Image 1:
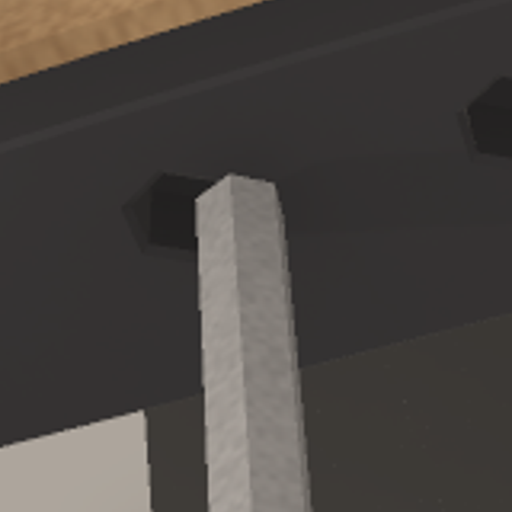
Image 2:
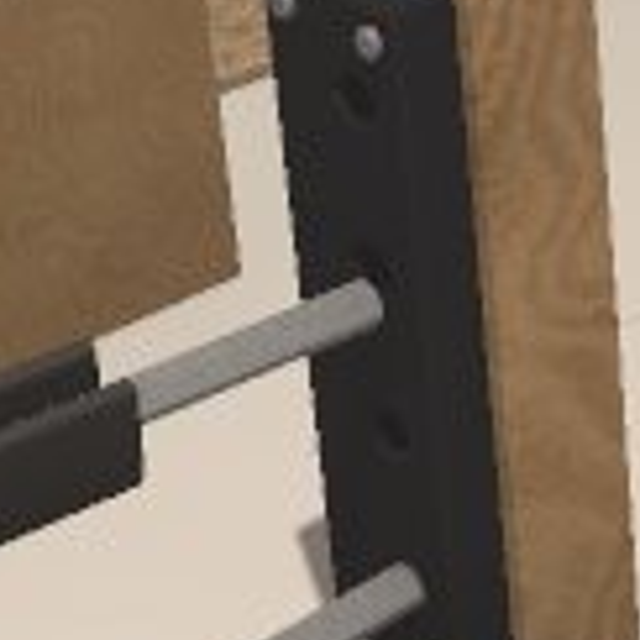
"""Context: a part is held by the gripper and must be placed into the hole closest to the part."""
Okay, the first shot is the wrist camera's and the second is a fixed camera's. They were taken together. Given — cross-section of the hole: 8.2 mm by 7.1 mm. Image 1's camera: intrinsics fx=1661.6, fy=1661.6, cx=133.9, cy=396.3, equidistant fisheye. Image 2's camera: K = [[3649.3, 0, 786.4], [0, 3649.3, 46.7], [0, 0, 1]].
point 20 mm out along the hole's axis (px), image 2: (261, 326)
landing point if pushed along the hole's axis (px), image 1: (239, 200)
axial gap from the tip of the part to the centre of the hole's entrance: 0.5 mm
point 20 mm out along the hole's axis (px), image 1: (175, 378)

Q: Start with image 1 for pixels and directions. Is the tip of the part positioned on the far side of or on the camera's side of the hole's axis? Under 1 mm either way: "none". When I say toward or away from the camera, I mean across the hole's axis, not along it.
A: camera's side
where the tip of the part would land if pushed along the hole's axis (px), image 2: (374, 299)
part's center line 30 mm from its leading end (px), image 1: (260, 498)

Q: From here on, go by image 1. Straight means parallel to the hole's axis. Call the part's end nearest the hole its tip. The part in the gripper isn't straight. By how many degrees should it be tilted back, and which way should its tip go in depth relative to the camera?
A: 6°, tip away from the camera
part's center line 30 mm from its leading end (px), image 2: (190, 377)
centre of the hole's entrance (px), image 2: (371, 269)
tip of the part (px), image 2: (372, 300)
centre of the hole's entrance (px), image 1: (180, 217)
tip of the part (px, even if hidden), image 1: (239, 204)

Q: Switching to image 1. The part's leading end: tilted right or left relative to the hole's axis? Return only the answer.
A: left

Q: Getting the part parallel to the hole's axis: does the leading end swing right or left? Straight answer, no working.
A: right

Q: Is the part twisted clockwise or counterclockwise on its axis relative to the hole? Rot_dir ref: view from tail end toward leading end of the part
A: clockwise

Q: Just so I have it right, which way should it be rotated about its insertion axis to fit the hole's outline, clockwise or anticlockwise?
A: Anticlockwise
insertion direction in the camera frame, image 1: [0.04, -0.65, 0.75]
